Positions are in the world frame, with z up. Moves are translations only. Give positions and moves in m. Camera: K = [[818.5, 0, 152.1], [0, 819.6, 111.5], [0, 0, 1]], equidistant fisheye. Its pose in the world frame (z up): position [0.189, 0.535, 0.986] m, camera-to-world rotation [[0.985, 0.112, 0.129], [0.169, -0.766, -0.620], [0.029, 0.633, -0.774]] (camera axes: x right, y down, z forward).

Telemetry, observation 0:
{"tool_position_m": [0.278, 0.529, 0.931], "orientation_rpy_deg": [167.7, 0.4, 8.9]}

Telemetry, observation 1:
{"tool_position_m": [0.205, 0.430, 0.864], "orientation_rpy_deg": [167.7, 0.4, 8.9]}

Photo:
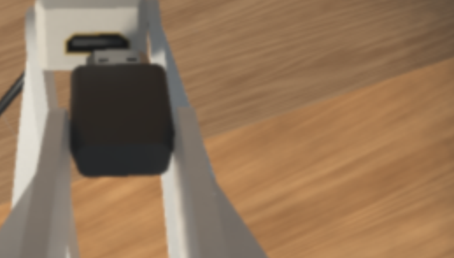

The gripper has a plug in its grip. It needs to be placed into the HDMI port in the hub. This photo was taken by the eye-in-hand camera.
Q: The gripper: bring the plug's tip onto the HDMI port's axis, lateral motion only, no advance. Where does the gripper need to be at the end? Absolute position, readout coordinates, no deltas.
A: [0.200, 0.431, 0.864]
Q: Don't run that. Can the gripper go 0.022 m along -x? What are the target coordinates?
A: [0.183, 0.430, 0.864]
